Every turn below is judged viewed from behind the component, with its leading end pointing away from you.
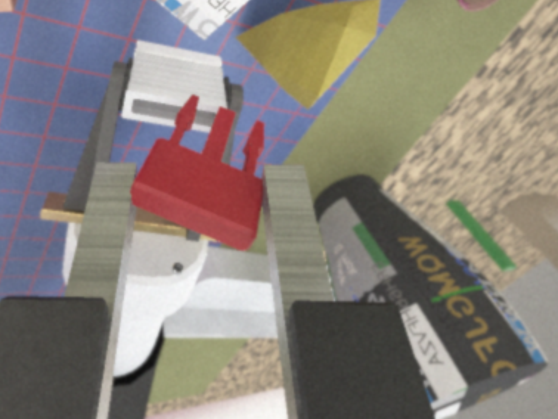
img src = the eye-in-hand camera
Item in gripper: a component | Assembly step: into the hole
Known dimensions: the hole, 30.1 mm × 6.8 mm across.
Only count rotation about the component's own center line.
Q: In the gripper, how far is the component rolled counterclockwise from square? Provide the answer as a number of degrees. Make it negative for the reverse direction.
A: -16

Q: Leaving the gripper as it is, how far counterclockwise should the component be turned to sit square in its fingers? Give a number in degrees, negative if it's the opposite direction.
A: 16
